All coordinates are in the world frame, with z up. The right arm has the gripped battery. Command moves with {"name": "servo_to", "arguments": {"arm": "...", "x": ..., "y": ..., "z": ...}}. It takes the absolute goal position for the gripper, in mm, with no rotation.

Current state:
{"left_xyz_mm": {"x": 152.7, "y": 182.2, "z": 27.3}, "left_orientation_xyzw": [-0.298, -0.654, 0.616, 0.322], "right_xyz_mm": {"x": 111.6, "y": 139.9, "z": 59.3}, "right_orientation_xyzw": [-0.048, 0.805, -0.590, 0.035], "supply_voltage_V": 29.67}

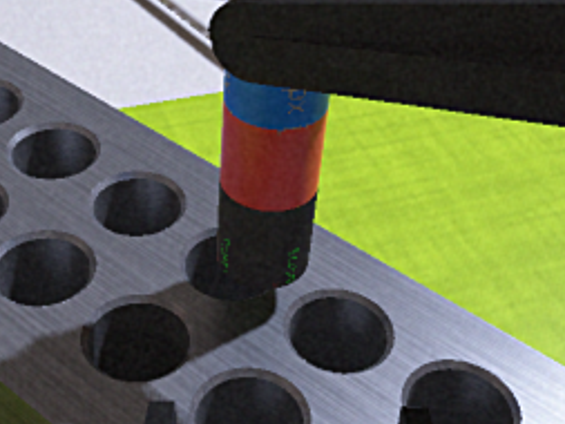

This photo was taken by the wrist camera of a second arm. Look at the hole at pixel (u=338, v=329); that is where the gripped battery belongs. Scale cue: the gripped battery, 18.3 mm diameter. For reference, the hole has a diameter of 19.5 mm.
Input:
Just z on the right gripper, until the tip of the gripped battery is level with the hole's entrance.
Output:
{"name": "servo_to", "arguments": {"arm": "right", "x": 111.6, "y": 139.9, "z": 51.3}}
